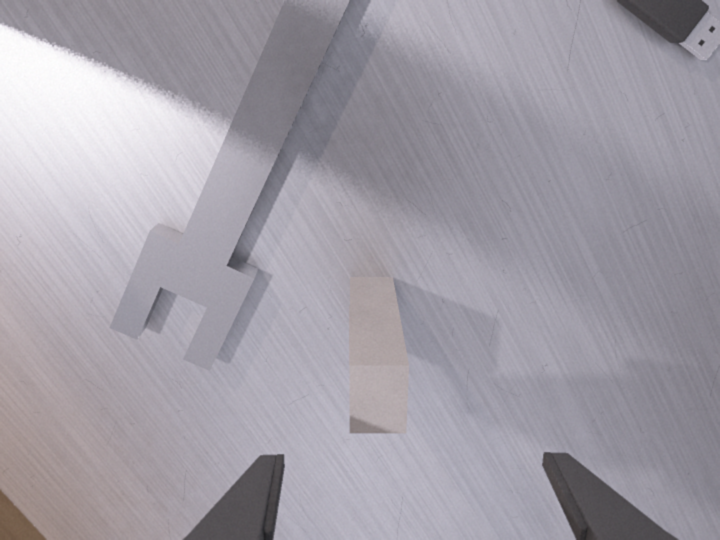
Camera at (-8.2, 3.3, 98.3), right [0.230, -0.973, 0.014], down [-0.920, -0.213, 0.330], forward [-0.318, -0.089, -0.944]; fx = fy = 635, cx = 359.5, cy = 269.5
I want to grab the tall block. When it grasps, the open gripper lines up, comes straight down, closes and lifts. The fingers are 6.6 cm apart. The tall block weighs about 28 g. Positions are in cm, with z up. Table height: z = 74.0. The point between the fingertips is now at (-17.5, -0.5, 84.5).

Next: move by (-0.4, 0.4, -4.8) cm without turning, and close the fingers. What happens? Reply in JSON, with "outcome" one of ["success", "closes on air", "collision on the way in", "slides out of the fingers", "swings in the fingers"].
{"outcome": "success"}

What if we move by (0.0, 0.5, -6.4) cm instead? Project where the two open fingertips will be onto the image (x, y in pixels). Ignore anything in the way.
(287, 344) and (475, 344)

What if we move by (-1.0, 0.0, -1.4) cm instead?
(282, 458) and (517, 457)

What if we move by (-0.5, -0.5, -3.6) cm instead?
(308, 404) and (519, 403)
